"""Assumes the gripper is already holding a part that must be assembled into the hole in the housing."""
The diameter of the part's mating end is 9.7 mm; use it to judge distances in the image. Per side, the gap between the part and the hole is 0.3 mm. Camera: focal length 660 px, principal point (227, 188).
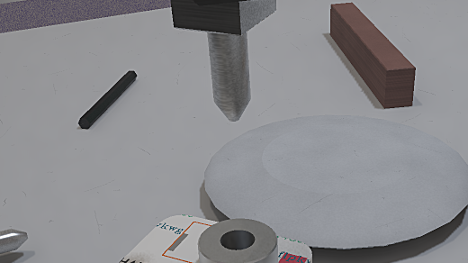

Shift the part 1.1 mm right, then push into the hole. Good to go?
No. That move goes the wrong way. Move the part 1.1 mm left. Then slide it straight in.
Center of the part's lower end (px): (234, 119)
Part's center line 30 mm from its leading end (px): (225, 6)
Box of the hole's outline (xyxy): [220, 229, 254, 250]
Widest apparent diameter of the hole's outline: 35 px
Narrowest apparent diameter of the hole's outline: 20 px
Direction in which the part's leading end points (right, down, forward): [0.08, 0.84, 0.54]
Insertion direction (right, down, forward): [0.06, 0.86, 0.51]
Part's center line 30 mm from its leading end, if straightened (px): (227, 5)
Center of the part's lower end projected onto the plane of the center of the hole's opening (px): (241, 239)
